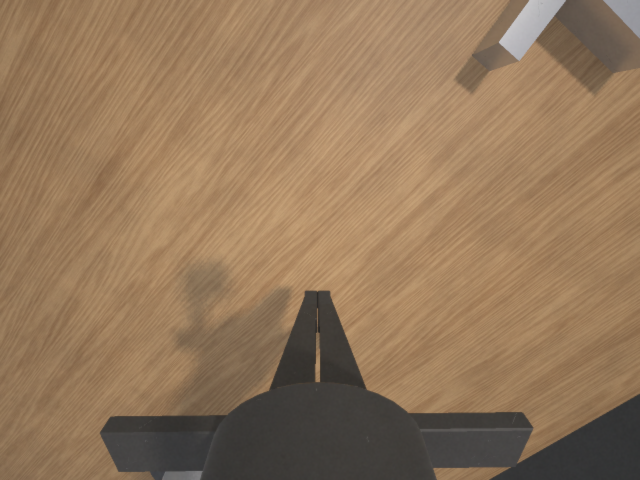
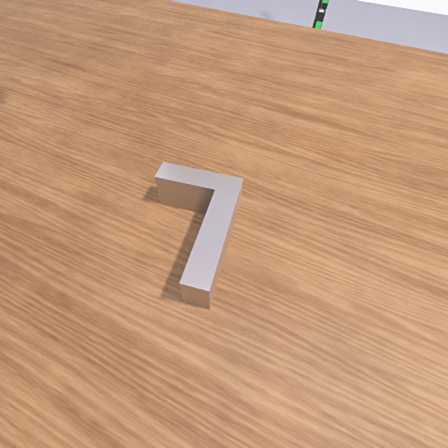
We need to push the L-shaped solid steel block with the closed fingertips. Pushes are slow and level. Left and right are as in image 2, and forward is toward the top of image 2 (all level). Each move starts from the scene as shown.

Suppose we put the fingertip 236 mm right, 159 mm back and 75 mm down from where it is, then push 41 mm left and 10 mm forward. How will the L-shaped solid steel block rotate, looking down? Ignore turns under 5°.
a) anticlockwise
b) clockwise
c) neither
b

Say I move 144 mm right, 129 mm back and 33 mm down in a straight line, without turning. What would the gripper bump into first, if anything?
Nothing

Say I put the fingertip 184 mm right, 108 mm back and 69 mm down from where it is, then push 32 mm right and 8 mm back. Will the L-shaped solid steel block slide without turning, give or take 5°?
No

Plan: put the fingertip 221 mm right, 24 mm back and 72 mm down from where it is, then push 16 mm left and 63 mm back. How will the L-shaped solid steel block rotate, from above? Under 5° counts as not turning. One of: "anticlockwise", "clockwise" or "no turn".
no turn

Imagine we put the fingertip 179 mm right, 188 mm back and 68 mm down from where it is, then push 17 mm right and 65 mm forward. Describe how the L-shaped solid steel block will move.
It slides along with almost no turn.

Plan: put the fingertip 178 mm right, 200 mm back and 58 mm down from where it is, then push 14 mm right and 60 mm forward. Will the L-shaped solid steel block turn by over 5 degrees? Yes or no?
No

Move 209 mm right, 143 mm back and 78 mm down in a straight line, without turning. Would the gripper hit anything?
Yes.

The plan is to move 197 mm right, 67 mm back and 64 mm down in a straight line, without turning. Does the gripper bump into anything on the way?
Yes

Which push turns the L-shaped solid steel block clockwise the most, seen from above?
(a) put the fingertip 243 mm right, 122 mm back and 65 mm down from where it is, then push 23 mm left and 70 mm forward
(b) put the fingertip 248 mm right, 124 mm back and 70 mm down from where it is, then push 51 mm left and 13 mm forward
(b)
